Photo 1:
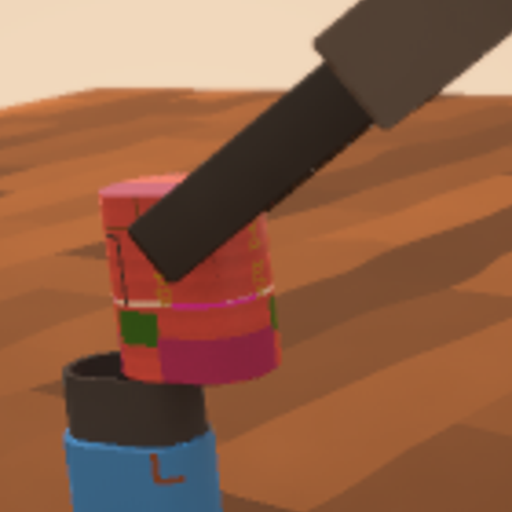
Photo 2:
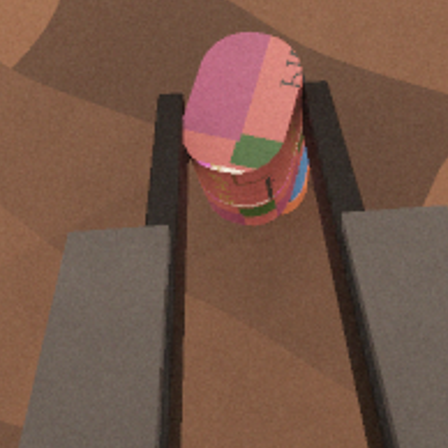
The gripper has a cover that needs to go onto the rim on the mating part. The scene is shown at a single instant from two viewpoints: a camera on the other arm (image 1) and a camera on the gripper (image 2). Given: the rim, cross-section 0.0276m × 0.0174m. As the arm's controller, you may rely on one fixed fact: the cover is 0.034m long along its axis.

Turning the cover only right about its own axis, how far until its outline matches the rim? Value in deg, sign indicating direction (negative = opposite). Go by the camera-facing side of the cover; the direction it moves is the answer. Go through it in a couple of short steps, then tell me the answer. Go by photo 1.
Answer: Across its leading end, its midline runs from [135, 363] to [272, 371]
Matched to the rim, that would run from [133, 364] to [275, 370]
So it's rolled about 3° left
Answer: 3
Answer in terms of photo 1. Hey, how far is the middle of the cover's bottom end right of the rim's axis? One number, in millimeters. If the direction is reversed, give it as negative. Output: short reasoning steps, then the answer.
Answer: Leading end at [202, 367], rim at [130, 366]
Gap along the axis ≈ 0.6 mm
Pushed straight on, it lands at [202, 370]
Its miss has a component of 71.0 px right
Scale that way ≈ 5.36 px/mm
Offset = 71.0 / 5.36 = 13.2 mm
Answer: 13.2
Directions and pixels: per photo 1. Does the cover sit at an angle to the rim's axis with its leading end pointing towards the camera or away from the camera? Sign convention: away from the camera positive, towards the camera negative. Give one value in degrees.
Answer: -1
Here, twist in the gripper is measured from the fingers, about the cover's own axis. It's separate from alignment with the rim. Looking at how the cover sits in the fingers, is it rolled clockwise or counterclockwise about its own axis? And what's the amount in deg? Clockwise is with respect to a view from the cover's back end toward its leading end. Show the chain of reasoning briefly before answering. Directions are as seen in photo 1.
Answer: Across its leading end, its midline runs from [135, 363] to [272, 371]
Square in the fingers, that would run from [123, 371] to [282, 363]
So it's rolled about 20° clockwise
Answer: 20° clockwise
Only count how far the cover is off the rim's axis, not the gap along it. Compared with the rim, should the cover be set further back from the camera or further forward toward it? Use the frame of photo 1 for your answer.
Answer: Further back
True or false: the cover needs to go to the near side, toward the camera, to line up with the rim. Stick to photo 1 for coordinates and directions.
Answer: False
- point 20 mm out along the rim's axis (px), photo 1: [118, 263]
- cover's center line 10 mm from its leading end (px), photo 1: [195, 315]
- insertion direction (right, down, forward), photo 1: [0.10, 0.95, 0.29]
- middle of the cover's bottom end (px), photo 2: [255, 164]
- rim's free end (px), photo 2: [265, 106]
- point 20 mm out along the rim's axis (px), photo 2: [258, 69]
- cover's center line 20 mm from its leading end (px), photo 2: [247, 130]
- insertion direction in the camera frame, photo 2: [0.17, 0.33, 0.93]
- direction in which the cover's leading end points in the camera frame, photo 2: [0.16, 0.36, 0.92]
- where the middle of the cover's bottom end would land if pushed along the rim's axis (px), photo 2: [255, 164]
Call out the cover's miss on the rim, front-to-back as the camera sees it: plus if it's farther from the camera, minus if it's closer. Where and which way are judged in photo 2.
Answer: -14.4 mm
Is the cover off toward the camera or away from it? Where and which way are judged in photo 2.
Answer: toward
